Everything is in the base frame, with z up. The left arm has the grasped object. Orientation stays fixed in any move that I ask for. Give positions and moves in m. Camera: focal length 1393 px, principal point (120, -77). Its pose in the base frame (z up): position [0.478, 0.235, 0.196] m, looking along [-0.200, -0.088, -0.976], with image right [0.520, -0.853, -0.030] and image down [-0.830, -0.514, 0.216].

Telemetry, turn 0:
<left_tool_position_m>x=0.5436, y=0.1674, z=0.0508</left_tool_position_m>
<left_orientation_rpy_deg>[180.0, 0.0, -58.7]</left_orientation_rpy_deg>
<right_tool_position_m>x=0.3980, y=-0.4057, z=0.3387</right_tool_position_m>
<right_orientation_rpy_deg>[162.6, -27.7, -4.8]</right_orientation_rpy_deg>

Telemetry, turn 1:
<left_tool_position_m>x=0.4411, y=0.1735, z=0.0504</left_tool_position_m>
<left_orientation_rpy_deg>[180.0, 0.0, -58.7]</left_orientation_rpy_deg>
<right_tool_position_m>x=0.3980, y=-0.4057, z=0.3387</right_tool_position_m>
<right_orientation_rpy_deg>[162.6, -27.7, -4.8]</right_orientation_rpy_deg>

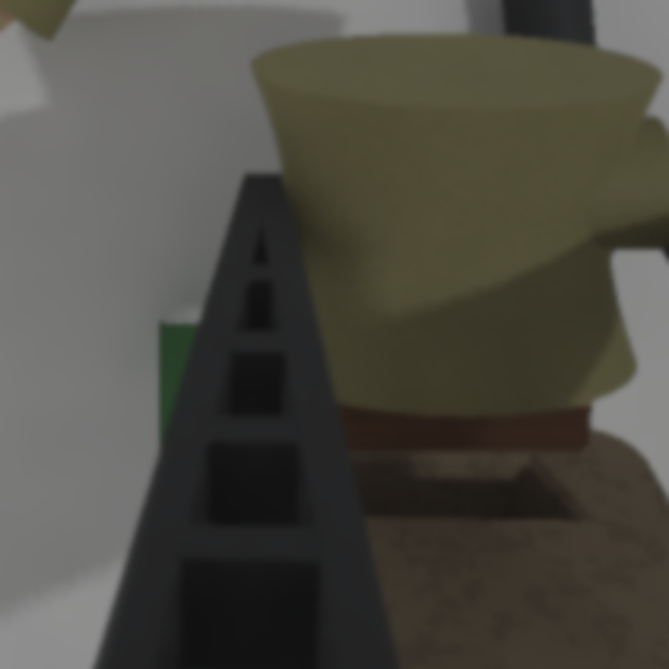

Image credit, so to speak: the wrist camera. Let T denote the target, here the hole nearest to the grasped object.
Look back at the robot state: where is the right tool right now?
x=0.3980, y=-0.4057, z=0.3387
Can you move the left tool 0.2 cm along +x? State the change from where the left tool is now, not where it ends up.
x=0.0020, y=0.0000, z=0.0000
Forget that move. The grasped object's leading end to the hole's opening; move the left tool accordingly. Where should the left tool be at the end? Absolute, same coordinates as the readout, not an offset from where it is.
x=0.4354, y=0.1713, z=0.0522
